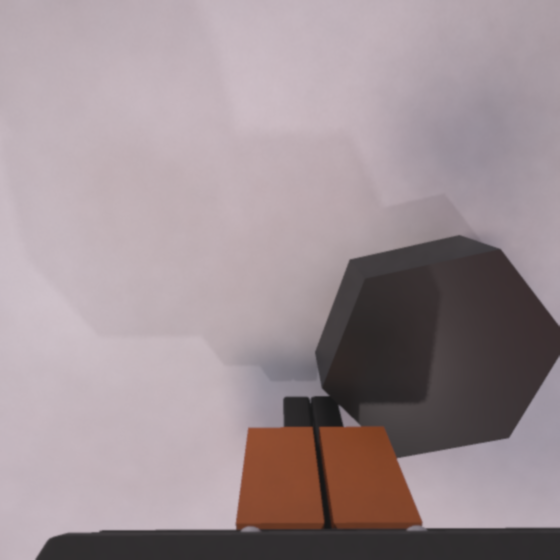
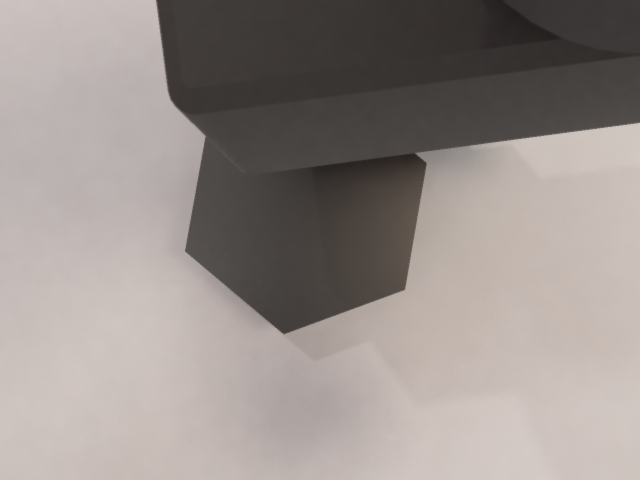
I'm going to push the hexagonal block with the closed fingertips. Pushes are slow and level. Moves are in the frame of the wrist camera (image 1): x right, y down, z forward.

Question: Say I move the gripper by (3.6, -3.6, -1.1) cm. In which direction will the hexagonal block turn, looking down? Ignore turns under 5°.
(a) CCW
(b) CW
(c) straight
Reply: b
